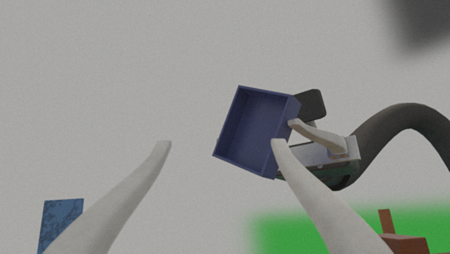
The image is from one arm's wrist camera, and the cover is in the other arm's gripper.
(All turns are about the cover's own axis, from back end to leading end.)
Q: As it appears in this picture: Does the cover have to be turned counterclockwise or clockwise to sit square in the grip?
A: Counterclockwise
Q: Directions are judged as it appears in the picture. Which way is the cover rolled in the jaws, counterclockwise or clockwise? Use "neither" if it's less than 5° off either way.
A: Clockwise
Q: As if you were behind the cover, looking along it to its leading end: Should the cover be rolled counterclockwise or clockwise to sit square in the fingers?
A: Clockwise
